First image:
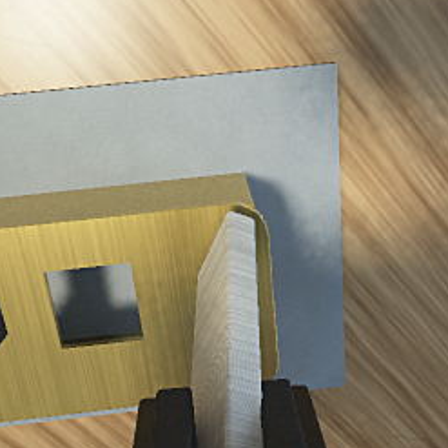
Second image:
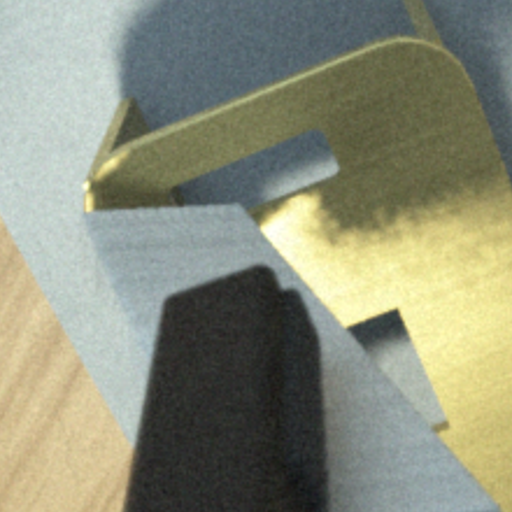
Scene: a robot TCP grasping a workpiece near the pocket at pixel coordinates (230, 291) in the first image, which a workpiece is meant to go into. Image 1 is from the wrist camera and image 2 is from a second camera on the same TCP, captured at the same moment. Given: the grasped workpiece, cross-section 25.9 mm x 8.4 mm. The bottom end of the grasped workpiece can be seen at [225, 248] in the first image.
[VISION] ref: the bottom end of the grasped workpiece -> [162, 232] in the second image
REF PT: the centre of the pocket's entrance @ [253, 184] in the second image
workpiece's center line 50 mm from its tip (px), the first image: [223, 375]
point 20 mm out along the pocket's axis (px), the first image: [234, 319]
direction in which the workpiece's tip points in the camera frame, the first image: [-0.03, -0.68, 0.73]
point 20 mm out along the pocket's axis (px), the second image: [249, 235]
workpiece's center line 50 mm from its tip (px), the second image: [253, 375]
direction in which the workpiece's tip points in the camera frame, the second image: [-0.30, -0.32, 0.90]
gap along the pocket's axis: 4.2 mm
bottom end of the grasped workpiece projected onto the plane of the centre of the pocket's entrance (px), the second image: [165, 221]
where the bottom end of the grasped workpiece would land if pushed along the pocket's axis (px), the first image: [224, 244]
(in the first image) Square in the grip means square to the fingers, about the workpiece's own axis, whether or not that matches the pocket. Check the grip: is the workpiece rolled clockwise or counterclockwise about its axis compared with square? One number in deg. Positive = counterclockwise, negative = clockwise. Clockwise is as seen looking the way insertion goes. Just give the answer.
-24
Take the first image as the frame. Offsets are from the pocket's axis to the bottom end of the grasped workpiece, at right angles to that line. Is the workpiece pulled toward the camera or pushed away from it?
pulled
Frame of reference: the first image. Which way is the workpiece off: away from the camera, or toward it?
toward
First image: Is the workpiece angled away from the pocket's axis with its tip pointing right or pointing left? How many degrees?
right, 5 degrees
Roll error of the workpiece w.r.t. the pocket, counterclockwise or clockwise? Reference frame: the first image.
clockwise
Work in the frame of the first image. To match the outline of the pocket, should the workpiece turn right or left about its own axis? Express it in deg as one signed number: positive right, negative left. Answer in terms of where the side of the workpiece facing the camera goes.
-27
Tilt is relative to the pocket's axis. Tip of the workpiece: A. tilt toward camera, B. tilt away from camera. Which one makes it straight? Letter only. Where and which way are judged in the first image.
B
